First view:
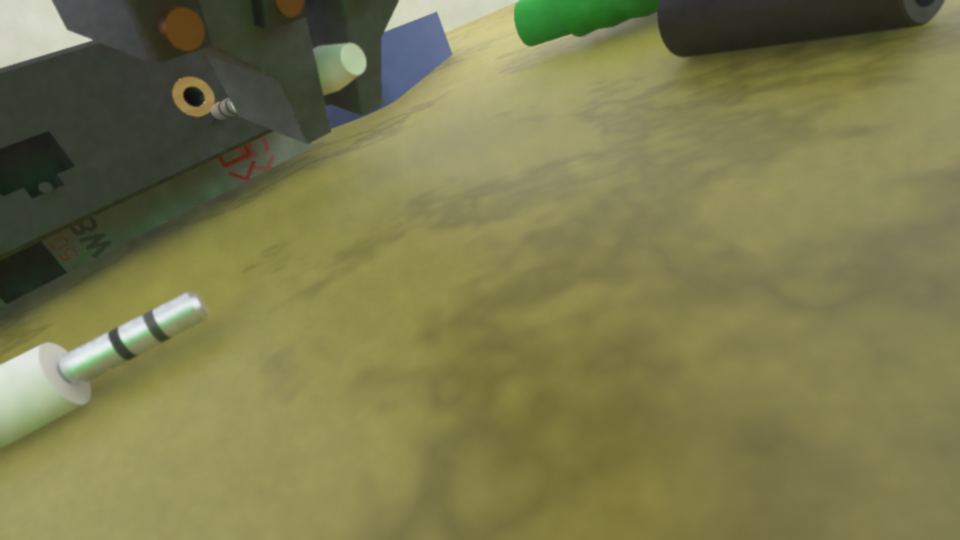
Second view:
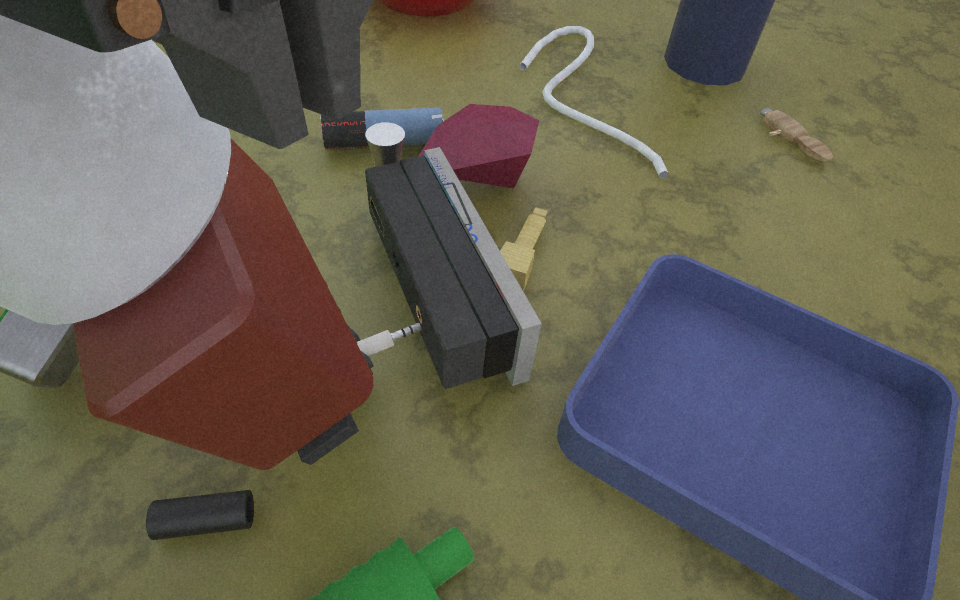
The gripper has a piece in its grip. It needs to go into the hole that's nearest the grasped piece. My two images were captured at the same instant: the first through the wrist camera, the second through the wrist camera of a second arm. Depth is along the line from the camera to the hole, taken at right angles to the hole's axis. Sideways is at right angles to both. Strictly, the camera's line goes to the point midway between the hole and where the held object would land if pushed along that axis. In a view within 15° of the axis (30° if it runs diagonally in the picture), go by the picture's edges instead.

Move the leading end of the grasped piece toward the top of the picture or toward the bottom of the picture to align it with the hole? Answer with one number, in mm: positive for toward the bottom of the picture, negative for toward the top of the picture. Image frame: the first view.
-4.6

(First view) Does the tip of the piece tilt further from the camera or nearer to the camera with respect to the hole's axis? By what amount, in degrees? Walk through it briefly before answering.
If it were straight, the piece would be seen about 18° from end-on
It's seen about 25° from end-on
Its rear end leans 25 - 18 = 7° further from the camera, so its tip points nearer to the camera
So: Nearer, 7 deg

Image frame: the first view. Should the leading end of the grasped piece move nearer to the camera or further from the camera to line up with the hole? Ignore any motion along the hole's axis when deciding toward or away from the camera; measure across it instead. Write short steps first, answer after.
The first view: tip at (218, 111), hole at (194, 96)
The second view: tip at (420, 326), hole at (419, 314)
Let g be the gap along the axis, d the offset away from the first view's camera, and s the offset downward in the first view
s ≈ 4.6 mm
In the first view it looks 2.3 mm out along the axis: 0.29 g + 0.96 d - 0.06 s = 2.3
In the second view it looks 0.6 mm out along the axis: 0.98 g - 0.11 d + 0.14 s = 0.6
Solving: g = 0.2 mm, d = 2.6 mm
So: Nearer
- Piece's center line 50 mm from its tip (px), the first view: (352, 59)
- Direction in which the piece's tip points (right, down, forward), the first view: [-0.75, -0.04, 0.66]
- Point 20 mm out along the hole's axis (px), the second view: (373, 327)
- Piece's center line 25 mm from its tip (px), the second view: (365, 347)
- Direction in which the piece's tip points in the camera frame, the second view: [0.87, -0.34, 0.34]
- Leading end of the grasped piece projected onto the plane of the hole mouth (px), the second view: (421, 325)
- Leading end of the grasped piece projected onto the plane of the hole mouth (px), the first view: (218, 112)

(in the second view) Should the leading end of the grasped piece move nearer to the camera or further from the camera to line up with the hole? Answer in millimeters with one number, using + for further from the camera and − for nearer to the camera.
-2.0

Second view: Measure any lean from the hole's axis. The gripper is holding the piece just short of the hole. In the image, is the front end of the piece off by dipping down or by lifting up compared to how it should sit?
up

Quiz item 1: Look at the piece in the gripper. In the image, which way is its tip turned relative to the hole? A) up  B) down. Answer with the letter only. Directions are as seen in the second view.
A
